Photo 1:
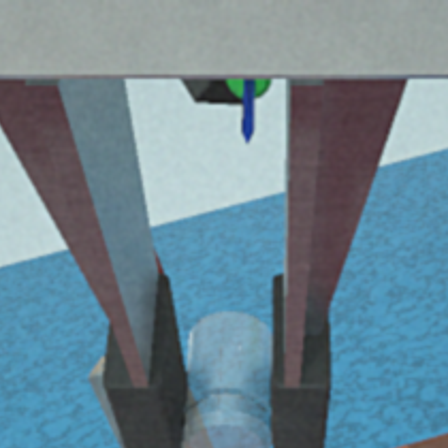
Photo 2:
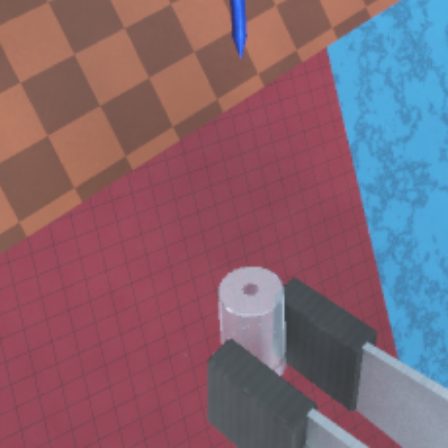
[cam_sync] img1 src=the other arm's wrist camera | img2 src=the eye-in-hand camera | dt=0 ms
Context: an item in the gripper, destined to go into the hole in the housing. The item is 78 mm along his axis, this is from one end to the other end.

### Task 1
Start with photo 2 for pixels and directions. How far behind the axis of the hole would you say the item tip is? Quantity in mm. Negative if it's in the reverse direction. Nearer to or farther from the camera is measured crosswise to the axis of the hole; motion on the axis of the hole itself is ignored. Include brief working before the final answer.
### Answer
Photo 2: tip at (240, 56), hole at (250, 289)
Photo 1: tip at (247, 143), hole at (231, 340)
Let g be the gap along the axis, d the offset away from photo 2's camera, and s the offset to the right in photo 2
s ≈ 0.9 mm
In photo 2 it looks 49.3 mm out along the axis: 0.72 g + 0.69 d = 49.3
In photo 1 it looks 48.5 mm out along the axis: 0.73 g - 0.43 d + 0.54 s = 48.5
Solving: g = 66.8 mm, d = 1.7 mm
=> +1.7
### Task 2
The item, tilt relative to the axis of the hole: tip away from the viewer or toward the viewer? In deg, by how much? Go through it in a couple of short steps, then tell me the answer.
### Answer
If it were straight, the item would be seen about 64° from end-on
It's seen about 64° from end-on
Its tail end leans 64 - 64 = 0°
=> 0°
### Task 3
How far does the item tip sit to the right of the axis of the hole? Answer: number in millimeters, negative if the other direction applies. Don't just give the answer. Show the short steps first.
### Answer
Tip at (240, 56), hole at (250, 289)
Gap along the axis ≈ 66.7 mm
Pushed straight in, it lands at (253, 284)
Its miss has a component of 3.4 px to the right
Scale that way ≈ 3.81 px/mm
Offset = 3.4 / 3.81 = 0.9 mm
=> +0.9
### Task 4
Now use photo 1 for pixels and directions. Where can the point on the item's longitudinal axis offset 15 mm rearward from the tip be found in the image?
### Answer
(248, 107)
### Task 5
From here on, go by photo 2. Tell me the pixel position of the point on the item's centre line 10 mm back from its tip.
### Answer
(238, 16)
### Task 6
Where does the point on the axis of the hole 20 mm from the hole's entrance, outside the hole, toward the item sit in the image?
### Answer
(246, 227)
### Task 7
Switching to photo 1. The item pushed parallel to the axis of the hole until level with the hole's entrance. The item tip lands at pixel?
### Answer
(240, 342)
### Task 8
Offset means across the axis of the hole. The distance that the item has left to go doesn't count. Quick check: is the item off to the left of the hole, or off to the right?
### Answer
It's off to the right.
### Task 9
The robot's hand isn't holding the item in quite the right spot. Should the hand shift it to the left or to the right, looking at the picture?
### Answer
It should shift it to the left.
